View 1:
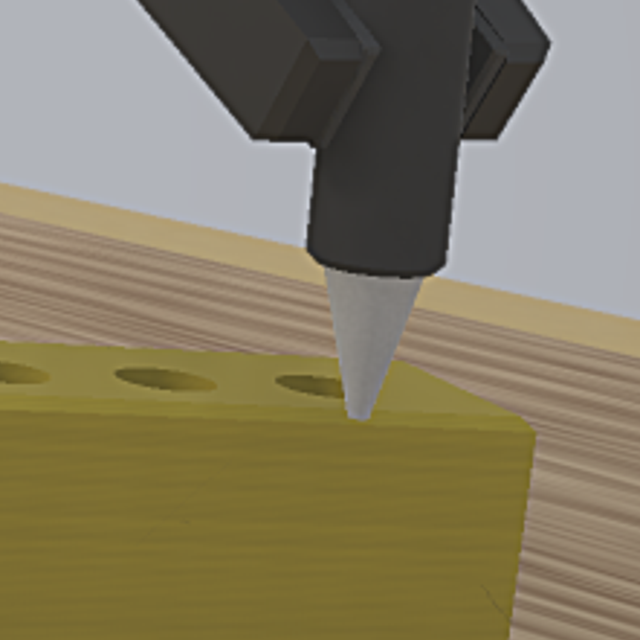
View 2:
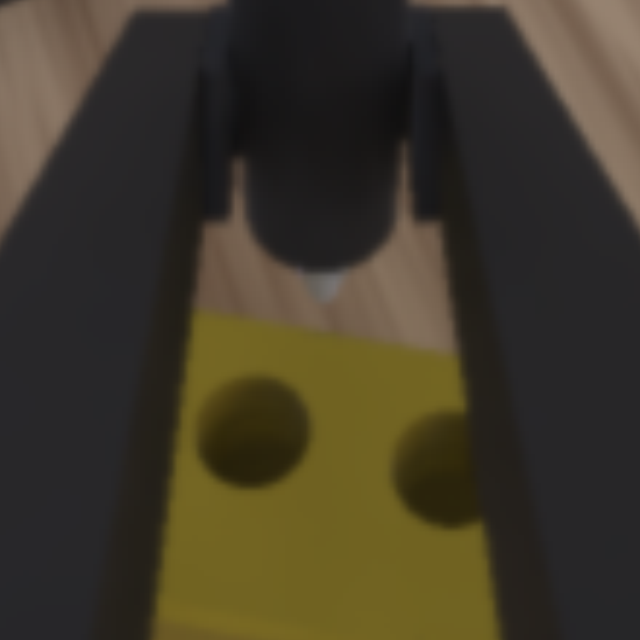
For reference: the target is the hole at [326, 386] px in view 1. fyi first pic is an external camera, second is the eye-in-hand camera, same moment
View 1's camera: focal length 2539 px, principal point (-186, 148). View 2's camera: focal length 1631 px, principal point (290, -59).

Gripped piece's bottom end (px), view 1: (358, 417)
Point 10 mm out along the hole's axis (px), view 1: (337, 297)
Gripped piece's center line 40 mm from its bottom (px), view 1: (399, 34)
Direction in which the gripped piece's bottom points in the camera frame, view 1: [-0.07, 0.99, 0.15]
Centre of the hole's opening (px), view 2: (252, 430)
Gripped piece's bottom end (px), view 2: (322, 293)
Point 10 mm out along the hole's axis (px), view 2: (243, 387)
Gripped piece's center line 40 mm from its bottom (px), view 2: (319, 58)
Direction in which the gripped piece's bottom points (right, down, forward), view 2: [0.02, 0.64, 0.76]
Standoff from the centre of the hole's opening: 0.2 mm
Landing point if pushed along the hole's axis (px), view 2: (322, 294)
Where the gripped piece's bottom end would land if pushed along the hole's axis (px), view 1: (357, 419)
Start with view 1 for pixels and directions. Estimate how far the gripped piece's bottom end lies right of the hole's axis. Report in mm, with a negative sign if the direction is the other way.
3.7
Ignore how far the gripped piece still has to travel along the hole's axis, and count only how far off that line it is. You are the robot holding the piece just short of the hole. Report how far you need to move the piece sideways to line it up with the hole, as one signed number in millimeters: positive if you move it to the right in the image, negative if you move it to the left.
-3.7 mm
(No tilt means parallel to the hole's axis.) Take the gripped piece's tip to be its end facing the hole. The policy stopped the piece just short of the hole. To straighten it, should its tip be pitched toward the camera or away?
Its tip should be pitched toward the camera.
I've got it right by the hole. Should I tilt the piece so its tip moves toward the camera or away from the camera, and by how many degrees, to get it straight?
Tip toward the camera, 2°
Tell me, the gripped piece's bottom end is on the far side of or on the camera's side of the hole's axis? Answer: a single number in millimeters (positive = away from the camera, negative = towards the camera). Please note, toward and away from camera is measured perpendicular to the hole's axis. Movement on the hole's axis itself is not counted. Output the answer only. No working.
-15.1
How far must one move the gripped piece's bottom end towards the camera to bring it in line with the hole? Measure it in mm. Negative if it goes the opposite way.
-15.1
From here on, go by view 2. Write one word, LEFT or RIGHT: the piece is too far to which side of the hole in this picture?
RIGHT
